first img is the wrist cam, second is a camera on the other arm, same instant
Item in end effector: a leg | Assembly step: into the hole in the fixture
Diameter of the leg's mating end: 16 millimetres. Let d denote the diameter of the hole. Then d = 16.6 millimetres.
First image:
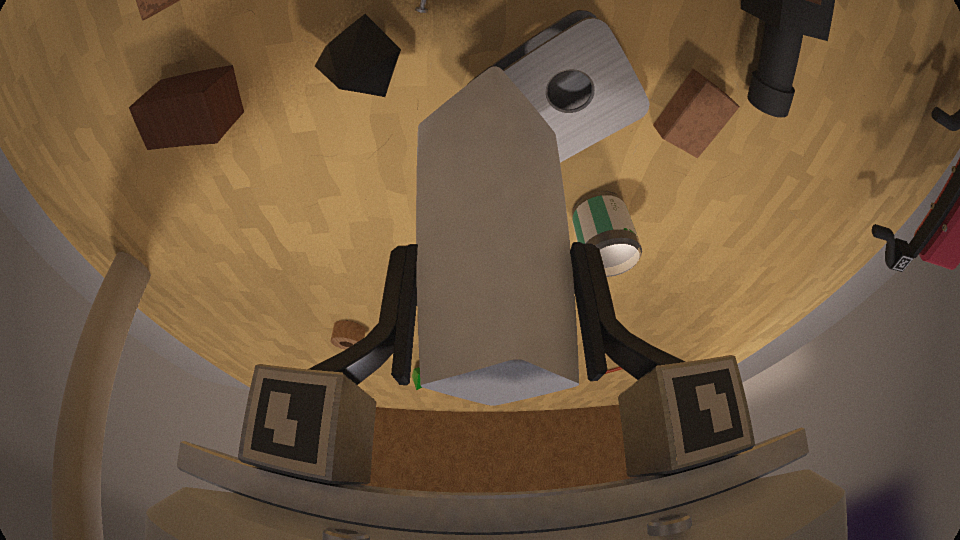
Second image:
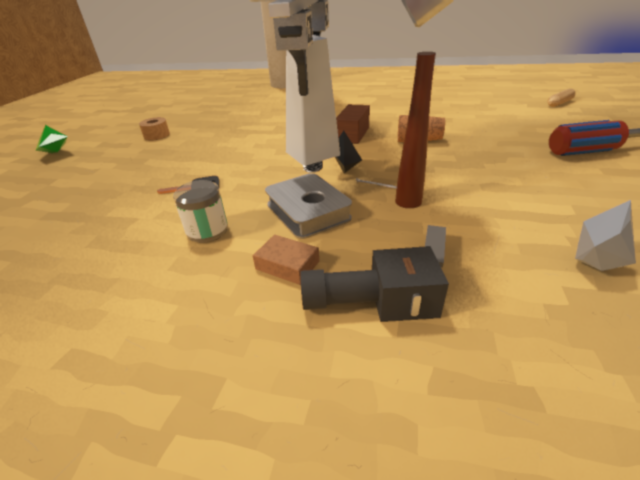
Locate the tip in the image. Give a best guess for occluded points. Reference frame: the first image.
(486, 111)

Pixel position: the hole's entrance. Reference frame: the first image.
(570, 91)

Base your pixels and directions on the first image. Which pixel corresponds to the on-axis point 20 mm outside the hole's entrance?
(583, 118)

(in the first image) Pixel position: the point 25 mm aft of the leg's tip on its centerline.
(489, 152)

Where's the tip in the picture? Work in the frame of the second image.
(313, 168)

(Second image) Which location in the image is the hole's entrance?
(313, 197)

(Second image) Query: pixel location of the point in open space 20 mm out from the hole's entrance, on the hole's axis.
(311, 172)

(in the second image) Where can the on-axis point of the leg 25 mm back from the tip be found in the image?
(311, 137)

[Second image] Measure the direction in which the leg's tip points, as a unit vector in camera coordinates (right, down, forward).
[0.06, 0.78, 0.63]

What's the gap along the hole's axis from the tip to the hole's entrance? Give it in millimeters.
8.4 mm

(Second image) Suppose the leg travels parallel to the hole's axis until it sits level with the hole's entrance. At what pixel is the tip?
(313, 178)

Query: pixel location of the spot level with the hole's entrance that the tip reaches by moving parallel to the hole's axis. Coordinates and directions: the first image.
(486, 101)

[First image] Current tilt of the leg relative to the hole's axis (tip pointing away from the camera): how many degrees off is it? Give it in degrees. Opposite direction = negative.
0.4

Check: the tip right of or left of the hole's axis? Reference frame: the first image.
left

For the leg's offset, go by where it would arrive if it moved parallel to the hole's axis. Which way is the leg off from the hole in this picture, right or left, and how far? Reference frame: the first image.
Left, 30.0 mm

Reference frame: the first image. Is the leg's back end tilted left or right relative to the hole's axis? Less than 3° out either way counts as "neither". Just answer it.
neither

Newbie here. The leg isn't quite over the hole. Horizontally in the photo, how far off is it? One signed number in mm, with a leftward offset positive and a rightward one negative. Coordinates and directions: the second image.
-1.3 mm

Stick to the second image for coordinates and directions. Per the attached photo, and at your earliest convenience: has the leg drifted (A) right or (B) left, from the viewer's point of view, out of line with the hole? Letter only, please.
A
